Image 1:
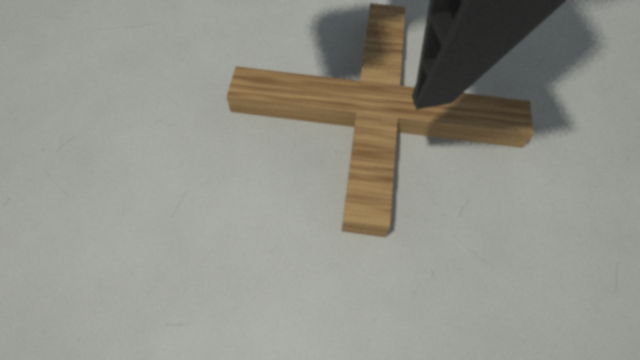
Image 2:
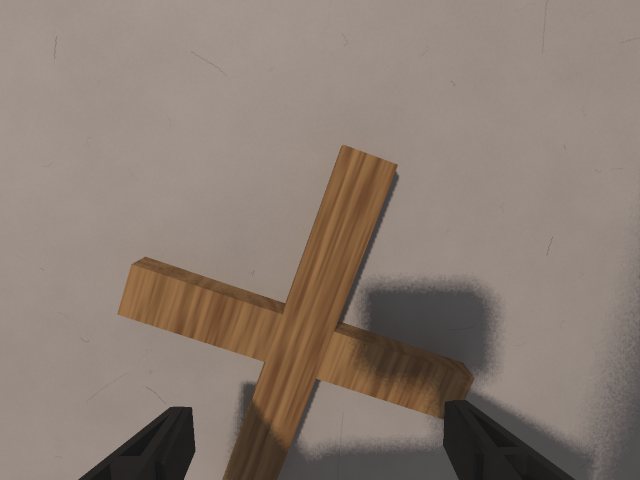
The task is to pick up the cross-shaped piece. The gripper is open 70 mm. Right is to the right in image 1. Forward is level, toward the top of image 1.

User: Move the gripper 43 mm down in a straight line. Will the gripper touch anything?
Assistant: Yes
